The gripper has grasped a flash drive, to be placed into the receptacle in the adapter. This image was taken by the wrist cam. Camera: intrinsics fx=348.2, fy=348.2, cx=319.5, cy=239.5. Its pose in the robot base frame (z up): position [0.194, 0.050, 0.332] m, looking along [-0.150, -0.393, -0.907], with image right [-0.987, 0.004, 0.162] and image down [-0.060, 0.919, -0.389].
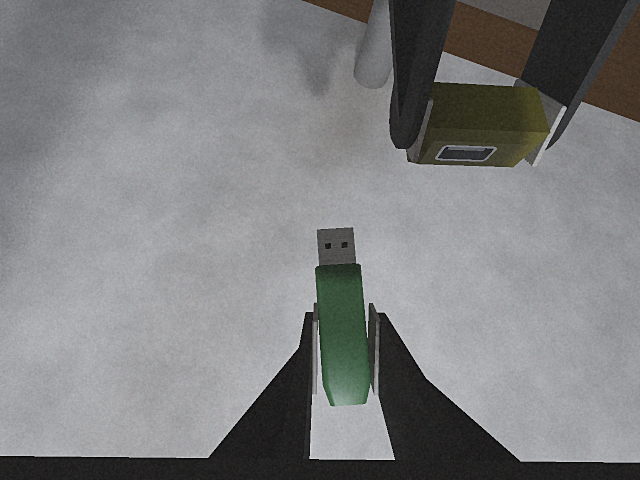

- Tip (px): (334, 229)
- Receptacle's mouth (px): (465, 153)
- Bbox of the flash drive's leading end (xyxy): [316, 226, 353, 231]
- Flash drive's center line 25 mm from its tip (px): (340, 306)
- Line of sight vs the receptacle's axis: 59.4°
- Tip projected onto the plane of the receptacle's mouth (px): (333, 208)

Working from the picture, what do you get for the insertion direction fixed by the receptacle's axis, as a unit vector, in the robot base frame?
[0.03, -1.00, 0.05]

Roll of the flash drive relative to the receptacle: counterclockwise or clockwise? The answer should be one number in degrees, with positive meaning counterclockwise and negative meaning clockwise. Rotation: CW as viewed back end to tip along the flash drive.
+5.1

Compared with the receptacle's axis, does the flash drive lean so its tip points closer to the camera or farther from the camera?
Closer

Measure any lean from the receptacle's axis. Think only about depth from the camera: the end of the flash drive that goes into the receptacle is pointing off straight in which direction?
Toward the camera

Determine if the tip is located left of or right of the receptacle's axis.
Left

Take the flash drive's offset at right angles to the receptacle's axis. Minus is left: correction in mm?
38.7 mm

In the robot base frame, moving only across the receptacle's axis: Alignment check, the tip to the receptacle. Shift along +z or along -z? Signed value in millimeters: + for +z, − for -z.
+36.2

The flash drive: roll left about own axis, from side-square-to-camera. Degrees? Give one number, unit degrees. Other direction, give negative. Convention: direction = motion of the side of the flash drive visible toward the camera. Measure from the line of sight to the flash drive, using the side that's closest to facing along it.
-3.9

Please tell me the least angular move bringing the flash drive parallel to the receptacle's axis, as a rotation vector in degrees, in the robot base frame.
[10, 0, -4]

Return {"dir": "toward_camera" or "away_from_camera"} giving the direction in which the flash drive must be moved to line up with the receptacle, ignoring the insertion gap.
{"dir": "toward_camera"}

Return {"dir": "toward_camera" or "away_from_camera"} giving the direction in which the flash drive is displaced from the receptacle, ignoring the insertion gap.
{"dir": "away_from_camera"}
